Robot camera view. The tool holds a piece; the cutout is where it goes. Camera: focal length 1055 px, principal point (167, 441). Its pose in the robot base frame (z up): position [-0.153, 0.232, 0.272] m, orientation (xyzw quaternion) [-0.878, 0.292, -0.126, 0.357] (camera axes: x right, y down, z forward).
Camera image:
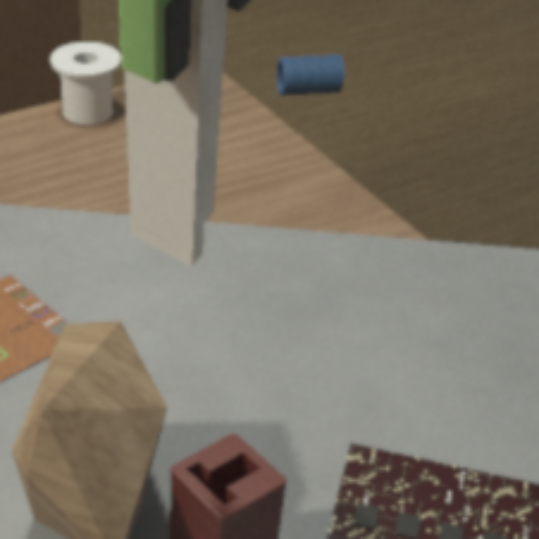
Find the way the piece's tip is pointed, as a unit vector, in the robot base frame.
[0.15, 0.18, -0.97]

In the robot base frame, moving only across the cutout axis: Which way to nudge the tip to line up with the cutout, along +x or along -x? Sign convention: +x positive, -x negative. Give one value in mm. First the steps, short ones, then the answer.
Move right ≈ 16.4 mm, along [0.76, -0.65, 0.00]
Move to the far side ≈ -8.2 mm, along [0.65, 0.76, 0.00]
x: 16.4 × 0.76 + -8.2 × 0.65 = 7.1 mm
Answer: +7.1

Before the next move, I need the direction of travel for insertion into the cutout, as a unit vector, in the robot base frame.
[0.00, 0.00, -1.00]

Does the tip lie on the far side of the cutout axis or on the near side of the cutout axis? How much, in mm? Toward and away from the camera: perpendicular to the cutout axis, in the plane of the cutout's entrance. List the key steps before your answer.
Tip at (181, 227), cutout at (228, 473)
Gap along the axis ≈ 79.7 mm
Pushed straight in, it lands at (175, 450)
Its miss has a component of 19.9 px to the far side
Scale that way ≈ 2.42 px/mm
Offset = 19.9 / 2.42 = 8.2 mm
Answer: Far side, 8.2 mm

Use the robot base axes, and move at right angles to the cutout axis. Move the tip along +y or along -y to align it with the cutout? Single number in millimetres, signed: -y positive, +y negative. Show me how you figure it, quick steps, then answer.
Move right ≈ 16.4 mm, along [0.76, -0.65, 0.00]
Move to the far side ≈ -8.2 mm, along [0.65, 0.76, 0.00]
y: 16.4 × -0.65 + -8.2 × 0.76 = -16.9 mm
Answer: +16.9

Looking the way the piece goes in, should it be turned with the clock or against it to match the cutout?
With it

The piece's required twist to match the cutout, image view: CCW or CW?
CW

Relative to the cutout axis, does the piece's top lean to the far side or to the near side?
Near side

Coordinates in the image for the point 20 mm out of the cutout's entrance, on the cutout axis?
(232, 425)

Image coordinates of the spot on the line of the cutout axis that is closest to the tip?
(246, 250)

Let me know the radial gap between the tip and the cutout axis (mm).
18.3 mm
